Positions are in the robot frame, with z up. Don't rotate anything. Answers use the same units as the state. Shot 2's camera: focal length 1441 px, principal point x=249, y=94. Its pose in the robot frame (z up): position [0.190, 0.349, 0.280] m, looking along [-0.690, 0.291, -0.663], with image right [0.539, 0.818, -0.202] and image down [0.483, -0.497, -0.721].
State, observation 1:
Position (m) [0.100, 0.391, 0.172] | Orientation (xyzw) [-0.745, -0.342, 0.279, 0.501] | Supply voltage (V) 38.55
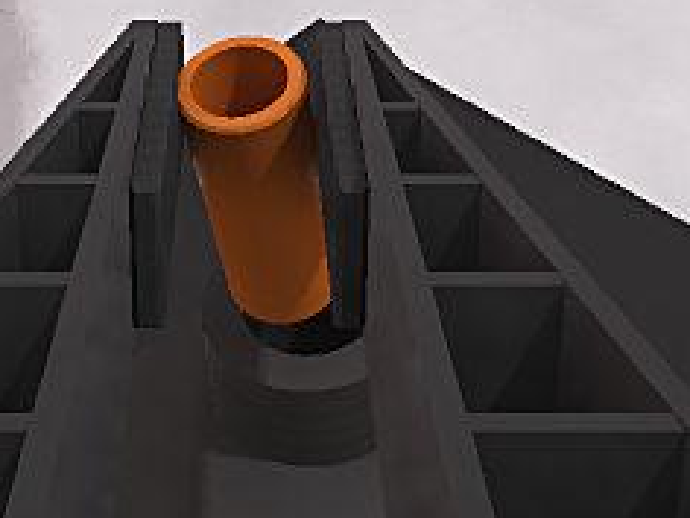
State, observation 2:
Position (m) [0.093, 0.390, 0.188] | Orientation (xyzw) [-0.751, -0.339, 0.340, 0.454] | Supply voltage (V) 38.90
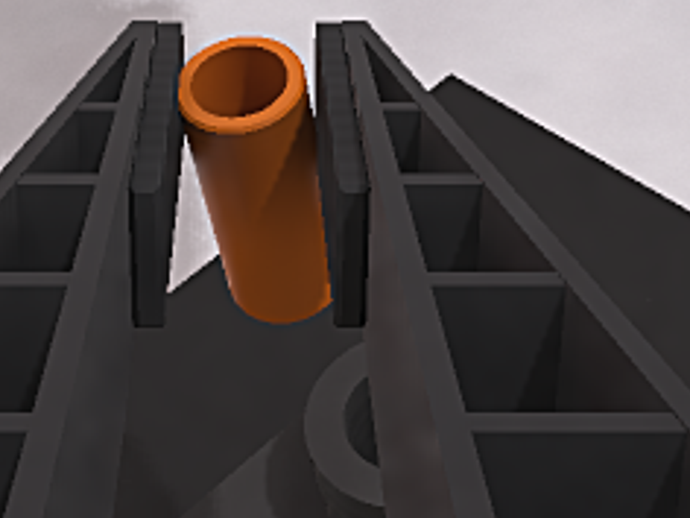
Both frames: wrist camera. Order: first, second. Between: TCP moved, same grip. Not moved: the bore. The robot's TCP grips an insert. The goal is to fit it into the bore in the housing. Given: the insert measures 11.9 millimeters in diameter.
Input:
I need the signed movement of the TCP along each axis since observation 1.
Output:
[-0.007, -0.001, 0.016]
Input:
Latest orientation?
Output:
[-0.751, -0.339, 0.340, 0.454]
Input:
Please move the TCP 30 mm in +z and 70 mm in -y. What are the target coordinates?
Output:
[0.093, 0.320, 0.218]
